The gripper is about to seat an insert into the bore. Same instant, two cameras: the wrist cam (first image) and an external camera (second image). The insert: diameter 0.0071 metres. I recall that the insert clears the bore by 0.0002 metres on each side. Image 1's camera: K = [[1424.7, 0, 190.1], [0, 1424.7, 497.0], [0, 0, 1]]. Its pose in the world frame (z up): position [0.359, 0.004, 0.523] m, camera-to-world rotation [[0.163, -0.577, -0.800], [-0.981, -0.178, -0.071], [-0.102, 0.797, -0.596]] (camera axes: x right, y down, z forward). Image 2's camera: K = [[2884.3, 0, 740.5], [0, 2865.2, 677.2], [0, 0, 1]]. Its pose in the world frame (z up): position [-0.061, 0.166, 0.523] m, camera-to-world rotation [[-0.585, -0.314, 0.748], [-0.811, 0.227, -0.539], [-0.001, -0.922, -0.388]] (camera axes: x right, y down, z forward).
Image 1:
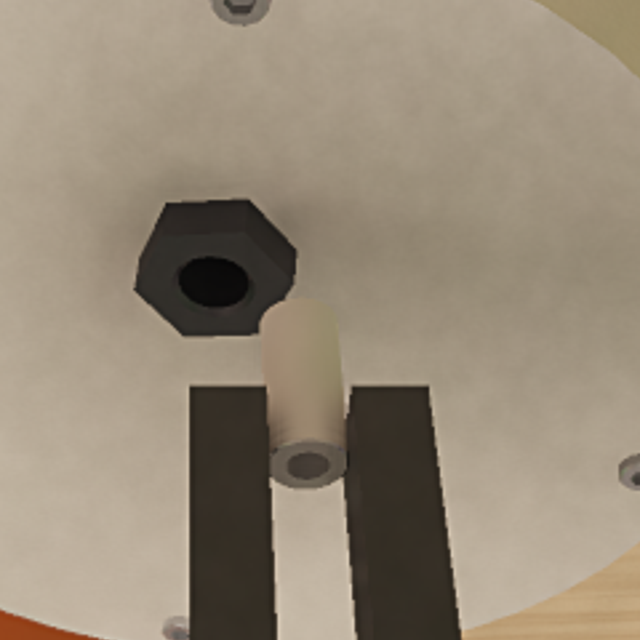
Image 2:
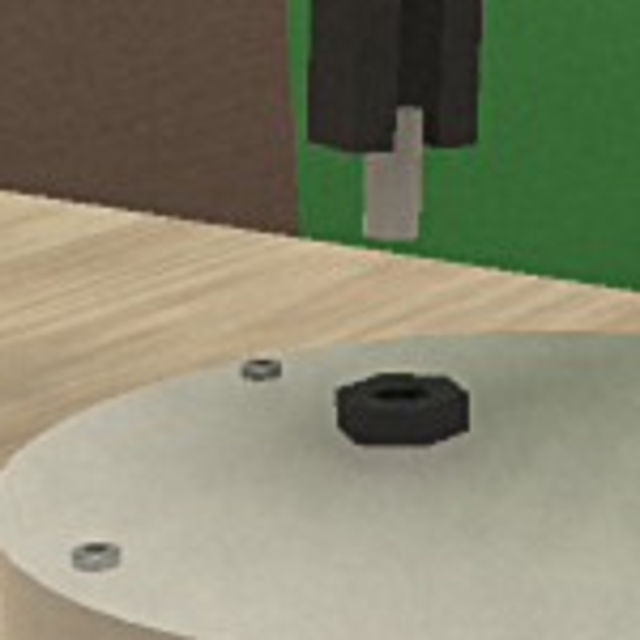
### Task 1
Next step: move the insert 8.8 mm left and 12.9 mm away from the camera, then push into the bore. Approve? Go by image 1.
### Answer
Not yet. Swing the insert's rear end 6° left, pivoting on its leading end. Then make that move, and slide it straight in.
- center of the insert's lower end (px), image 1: (298, 325)
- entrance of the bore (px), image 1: (213, 287)
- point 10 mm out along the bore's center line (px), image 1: (204, 356)
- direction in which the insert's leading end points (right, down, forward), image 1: [0.00, -0.80, 0.60]
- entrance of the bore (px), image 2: (401, 390)
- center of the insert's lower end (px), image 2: (390, 234)
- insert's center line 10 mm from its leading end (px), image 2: (393, 158)
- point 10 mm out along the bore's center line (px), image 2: (398, 315)
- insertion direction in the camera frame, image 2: [0.00, 0.92, 0.39]
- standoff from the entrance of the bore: 16.6 mm
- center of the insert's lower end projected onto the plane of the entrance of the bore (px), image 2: (396, 356)
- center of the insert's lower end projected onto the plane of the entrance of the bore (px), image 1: (308, 203)

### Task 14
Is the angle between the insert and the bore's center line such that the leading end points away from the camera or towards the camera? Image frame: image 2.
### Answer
towards
